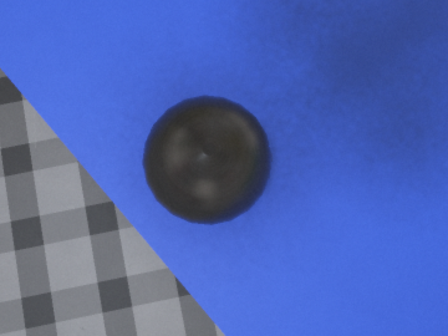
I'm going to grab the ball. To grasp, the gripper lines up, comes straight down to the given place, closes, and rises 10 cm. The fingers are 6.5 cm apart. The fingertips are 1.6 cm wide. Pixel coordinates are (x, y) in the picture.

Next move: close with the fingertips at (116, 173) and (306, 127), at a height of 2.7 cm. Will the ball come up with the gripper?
Yes
